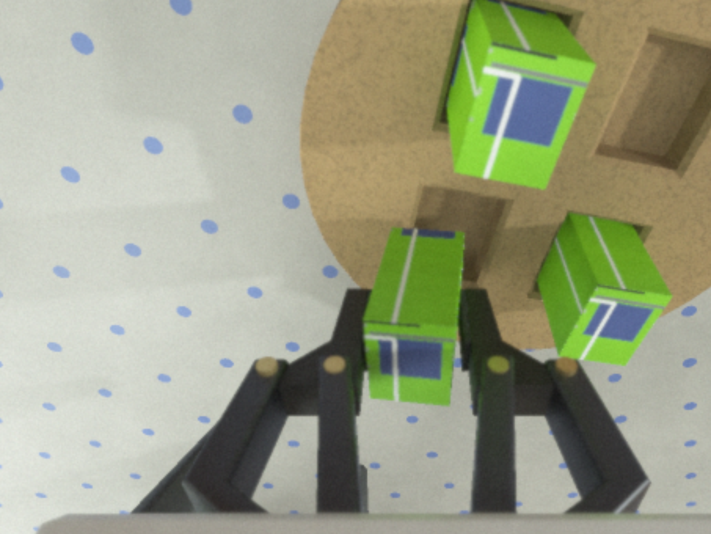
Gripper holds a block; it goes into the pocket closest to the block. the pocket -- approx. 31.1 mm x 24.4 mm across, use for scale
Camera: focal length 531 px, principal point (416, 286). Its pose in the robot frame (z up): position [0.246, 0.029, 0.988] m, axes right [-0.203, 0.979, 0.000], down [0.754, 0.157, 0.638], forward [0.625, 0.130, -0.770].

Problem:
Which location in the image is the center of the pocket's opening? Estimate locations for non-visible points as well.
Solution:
(452, 240)
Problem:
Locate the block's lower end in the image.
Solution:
(427, 268)
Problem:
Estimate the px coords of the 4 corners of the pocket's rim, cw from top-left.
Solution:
(423, 188), (507, 203), (477, 285), (403, 273)
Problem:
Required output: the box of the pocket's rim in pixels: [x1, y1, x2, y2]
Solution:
[403, 188, 507, 285]
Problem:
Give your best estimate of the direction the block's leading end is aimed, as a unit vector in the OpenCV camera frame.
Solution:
[0.13, -0.62, 0.78]
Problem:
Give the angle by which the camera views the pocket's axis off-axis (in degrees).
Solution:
35°
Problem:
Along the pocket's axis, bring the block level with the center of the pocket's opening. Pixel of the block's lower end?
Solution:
(426, 252)
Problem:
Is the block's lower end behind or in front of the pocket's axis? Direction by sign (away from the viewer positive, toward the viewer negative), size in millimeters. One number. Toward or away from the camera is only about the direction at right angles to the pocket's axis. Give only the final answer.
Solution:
+4.0
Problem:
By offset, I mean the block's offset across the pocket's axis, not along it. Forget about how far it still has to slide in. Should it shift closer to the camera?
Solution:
Yes
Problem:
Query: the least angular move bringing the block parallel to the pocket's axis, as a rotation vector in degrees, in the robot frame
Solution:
[-7, 0, 0]
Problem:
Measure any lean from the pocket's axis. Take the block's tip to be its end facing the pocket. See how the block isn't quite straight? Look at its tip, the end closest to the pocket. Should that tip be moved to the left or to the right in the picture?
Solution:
Left
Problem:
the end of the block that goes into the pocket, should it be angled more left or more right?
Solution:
left
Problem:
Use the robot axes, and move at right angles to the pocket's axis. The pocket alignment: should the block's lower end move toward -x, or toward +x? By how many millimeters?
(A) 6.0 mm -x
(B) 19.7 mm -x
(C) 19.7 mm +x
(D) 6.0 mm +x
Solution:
A
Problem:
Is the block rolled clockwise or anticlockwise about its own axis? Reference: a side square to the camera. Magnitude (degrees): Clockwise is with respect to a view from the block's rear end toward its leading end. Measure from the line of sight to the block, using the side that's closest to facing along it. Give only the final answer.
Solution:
Anticlockwise, 8°
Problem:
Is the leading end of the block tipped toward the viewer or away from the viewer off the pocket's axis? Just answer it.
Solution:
Away
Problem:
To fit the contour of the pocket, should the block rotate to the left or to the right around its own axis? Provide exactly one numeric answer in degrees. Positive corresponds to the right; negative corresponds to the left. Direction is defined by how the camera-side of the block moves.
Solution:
+12
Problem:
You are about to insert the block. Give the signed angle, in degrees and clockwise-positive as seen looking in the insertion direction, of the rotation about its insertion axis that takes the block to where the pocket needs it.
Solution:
+12°
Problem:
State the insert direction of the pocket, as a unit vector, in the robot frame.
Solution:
[0.00, 0.00, -1.00]
